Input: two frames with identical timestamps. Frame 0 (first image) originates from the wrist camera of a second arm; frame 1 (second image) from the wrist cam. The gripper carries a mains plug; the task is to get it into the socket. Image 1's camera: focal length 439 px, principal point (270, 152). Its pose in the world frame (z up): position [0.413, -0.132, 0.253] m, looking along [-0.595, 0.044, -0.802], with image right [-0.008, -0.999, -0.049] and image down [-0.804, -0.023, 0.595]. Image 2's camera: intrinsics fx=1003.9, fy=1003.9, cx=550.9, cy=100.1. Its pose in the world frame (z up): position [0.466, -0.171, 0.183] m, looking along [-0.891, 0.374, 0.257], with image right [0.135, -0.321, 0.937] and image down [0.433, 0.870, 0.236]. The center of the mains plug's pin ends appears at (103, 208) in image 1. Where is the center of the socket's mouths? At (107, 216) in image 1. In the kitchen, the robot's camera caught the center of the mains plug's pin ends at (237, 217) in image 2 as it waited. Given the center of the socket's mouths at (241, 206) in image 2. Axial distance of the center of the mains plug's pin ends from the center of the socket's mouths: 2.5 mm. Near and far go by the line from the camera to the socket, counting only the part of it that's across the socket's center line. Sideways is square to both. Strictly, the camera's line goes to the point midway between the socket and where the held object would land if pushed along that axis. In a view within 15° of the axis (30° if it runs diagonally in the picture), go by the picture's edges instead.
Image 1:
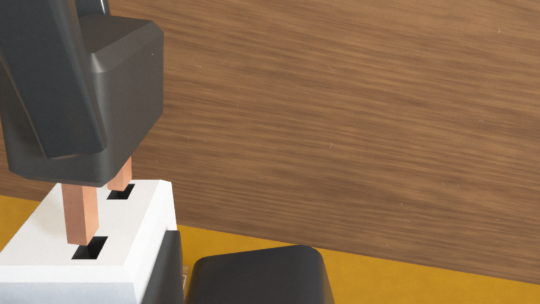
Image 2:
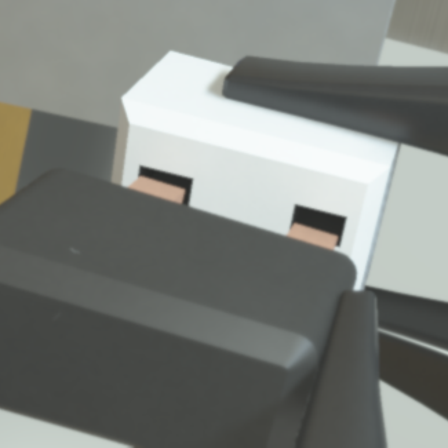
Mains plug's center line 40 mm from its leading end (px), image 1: (93, 34)
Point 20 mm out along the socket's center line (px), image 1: (91, 140)
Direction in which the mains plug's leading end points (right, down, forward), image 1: [-0.11, 0.90, 0.42]
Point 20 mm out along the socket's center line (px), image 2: (193, 285)
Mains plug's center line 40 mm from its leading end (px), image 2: (111, 372)
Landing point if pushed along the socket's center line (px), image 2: (242, 209)
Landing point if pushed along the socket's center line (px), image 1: (105, 217)
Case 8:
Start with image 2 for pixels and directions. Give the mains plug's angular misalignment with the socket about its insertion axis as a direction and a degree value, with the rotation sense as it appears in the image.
clockwise 2 deg
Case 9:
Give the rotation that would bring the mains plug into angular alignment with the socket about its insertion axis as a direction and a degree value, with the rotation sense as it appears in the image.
anticlockwise 2 deg
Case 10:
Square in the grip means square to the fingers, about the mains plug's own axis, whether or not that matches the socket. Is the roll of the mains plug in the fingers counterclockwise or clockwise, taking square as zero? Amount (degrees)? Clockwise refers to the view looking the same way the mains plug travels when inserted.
Clockwise, 16°
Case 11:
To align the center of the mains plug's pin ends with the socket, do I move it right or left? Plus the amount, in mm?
Left, 0.3 mm
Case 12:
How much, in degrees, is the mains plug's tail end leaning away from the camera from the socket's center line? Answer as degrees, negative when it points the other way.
-5
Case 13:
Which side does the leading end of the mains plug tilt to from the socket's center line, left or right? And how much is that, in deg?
Right, 4°
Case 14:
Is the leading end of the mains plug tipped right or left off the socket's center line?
Right
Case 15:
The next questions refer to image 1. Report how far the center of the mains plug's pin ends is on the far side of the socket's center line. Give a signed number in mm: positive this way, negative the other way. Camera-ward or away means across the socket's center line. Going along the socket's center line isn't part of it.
-0.1
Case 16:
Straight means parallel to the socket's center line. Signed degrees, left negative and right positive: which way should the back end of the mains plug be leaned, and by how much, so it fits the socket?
-7°
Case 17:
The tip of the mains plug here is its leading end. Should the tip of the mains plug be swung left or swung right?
It should be swung right.
